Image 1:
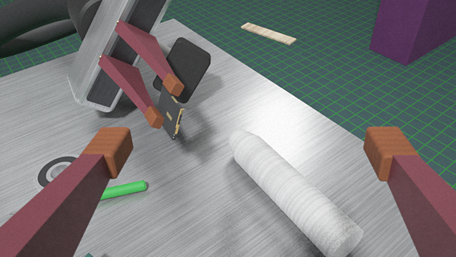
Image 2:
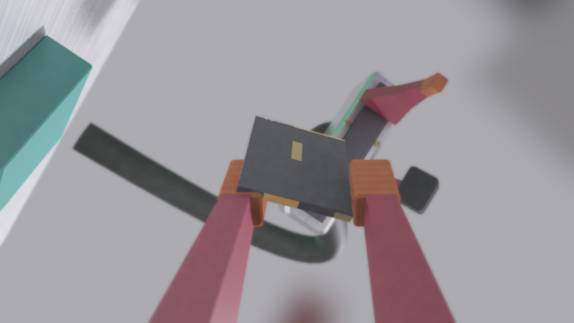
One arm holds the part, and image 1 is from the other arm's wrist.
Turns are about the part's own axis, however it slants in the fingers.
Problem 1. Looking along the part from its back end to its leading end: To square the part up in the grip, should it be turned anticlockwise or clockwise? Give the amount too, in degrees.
anticlockwise, 18 deg
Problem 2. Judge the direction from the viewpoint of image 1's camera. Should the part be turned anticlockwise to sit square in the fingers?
no
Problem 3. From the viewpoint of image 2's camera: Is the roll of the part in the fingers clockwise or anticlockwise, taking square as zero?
clockwise
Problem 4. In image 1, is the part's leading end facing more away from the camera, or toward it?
toward
